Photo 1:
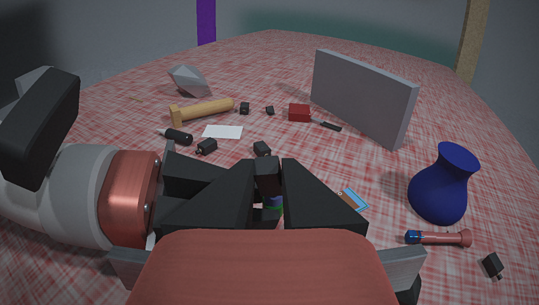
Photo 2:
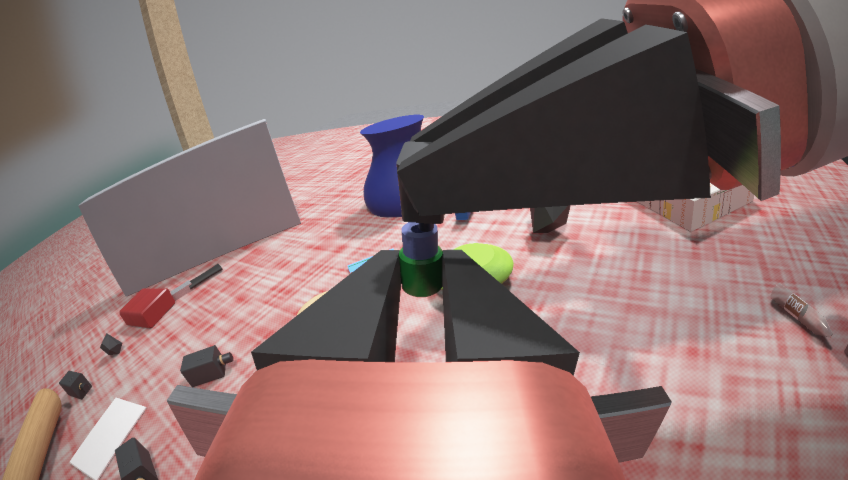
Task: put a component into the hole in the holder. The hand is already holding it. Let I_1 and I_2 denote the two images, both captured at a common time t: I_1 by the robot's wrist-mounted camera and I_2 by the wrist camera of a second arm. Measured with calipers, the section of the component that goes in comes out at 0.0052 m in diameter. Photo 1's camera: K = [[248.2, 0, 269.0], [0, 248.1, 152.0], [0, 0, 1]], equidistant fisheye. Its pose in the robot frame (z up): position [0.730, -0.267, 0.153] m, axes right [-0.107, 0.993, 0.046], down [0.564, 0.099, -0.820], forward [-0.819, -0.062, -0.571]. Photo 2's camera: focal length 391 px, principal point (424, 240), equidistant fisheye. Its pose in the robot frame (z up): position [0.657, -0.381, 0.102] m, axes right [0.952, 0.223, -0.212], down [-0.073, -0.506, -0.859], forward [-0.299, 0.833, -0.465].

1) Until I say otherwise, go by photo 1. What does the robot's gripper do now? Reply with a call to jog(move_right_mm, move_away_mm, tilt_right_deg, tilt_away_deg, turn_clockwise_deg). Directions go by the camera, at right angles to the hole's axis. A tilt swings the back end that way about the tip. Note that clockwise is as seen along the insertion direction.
jog(-0.2, 2.3, 12, 1, 0)
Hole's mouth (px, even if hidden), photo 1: (274, 191)
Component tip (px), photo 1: (274, 194)
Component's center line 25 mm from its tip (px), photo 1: (266, 168)
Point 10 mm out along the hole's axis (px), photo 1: (274, 182)
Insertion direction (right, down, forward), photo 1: [-0.03, 0.70, 0.71]
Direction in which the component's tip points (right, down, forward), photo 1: [0.18, 0.68, 0.71]
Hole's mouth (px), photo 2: (419, 228)
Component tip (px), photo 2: (426, 227)
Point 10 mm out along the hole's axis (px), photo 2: (418, 201)
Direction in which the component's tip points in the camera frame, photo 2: [0.05, 0.74, 0.67]
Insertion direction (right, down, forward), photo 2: [0.03, 0.86, 0.51]
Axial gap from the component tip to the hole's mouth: 0.6 mm
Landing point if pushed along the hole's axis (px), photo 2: (426, 228)
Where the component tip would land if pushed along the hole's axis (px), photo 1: (274, 194)

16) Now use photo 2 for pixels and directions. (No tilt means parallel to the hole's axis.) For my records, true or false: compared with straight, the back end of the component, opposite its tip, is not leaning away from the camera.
True

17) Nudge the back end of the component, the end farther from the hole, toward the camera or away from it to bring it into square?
Away from it
